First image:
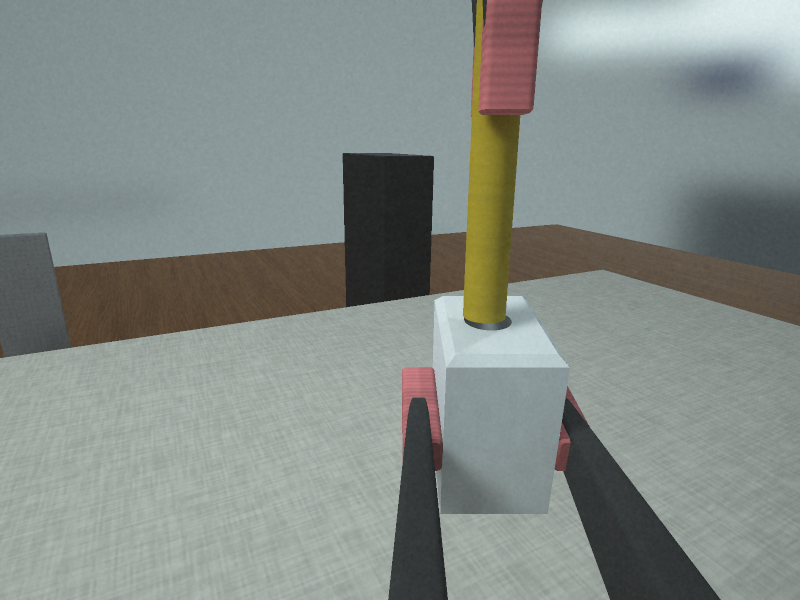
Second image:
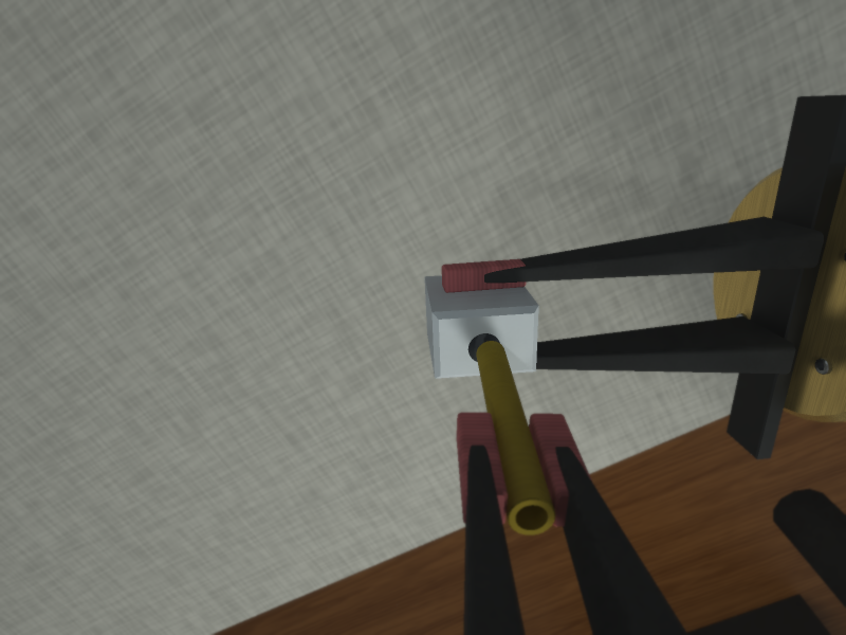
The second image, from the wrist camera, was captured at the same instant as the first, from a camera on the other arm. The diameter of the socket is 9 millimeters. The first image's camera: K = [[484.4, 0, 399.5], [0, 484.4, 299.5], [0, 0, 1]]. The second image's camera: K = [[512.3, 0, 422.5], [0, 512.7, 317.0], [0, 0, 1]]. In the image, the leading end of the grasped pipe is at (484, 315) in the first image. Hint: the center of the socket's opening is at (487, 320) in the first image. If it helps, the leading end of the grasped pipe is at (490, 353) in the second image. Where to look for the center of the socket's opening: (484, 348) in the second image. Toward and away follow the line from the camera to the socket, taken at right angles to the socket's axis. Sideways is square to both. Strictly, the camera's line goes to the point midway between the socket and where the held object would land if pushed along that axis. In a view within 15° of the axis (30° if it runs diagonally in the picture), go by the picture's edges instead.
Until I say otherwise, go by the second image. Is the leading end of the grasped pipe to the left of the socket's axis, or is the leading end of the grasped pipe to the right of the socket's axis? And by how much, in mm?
right, 1 mm
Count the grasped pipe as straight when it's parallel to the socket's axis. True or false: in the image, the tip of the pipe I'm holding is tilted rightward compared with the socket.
True
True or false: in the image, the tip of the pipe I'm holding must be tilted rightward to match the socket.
False
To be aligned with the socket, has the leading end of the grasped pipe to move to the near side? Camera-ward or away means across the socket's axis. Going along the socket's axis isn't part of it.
yes
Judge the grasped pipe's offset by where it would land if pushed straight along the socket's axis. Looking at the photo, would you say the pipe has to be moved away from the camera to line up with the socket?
No
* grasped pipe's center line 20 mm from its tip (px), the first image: (490, 207)
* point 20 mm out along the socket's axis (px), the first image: (495, 215)
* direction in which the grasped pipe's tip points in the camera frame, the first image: [0.00, 0.95, 0.31]
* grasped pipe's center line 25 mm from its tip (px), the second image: (503, 403)
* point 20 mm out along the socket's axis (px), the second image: (498, 384)
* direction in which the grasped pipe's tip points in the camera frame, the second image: [0.01, -0.38, 0.93]
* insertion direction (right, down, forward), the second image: [-0.06, -0.38, 0.92]
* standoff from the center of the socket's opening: 2 mm
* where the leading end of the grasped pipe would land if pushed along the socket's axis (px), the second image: (489, 351)
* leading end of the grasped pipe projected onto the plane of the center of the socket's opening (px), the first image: (483, 323)
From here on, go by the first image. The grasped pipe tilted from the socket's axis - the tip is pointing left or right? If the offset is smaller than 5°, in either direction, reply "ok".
ok
